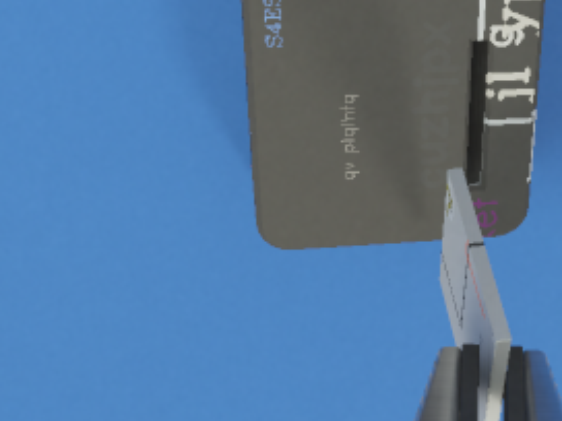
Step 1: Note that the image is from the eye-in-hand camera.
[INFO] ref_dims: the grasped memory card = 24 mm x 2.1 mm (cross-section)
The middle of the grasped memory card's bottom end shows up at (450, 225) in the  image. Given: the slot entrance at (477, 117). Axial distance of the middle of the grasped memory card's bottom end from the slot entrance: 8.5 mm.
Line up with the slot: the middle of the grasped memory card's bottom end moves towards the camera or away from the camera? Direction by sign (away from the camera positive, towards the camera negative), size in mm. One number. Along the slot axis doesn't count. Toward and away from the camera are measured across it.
-10.9

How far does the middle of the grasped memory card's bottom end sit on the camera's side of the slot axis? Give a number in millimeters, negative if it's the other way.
-10.9

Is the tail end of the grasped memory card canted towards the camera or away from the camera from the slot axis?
Away

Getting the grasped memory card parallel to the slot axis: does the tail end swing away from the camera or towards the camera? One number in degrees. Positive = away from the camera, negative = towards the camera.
-14

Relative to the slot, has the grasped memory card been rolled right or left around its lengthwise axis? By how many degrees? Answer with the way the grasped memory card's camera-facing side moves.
1 deg left

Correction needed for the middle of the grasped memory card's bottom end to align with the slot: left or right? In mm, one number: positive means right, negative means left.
9.6

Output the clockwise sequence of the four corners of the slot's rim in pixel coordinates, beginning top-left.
(473, 42), (489, 42), (481, 187), (466, 188)

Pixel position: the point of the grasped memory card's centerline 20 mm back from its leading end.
(477, 327)

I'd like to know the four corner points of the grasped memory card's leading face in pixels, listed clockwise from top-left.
(447, 168), (462, 166), (452, 277), (439, 278)

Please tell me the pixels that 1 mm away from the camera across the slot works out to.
5.8

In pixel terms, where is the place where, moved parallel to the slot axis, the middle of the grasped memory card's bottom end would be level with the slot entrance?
(440, 197)

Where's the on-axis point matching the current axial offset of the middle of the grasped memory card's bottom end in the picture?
(488, 143)
